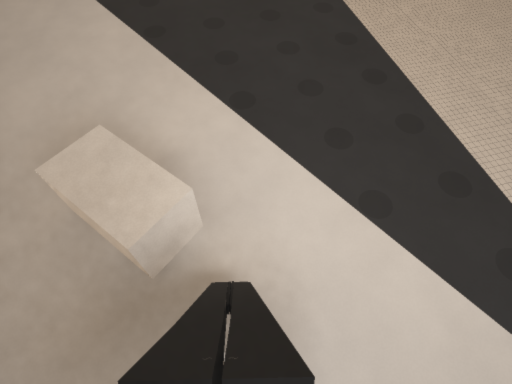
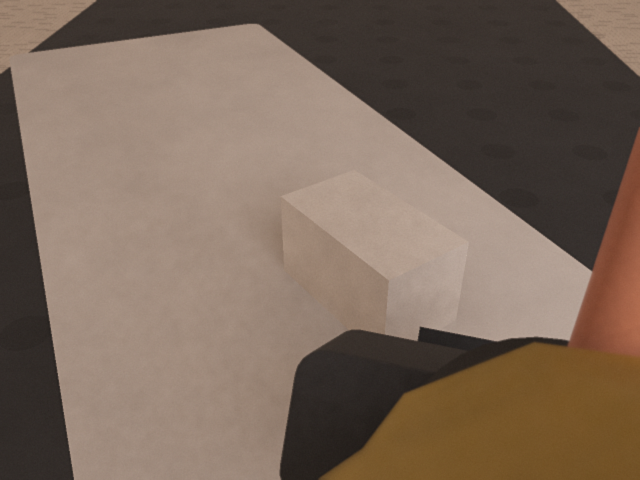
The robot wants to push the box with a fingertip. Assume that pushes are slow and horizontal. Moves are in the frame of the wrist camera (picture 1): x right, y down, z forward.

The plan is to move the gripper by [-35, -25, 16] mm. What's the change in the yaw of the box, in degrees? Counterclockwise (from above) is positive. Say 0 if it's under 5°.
0

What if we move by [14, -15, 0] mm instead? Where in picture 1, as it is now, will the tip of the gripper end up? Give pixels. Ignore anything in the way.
[261, 254]

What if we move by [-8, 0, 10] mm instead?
[218, 279]

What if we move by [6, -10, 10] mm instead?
[244, 261]

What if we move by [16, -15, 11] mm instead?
[264, 249]

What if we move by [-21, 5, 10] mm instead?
[192, 290]
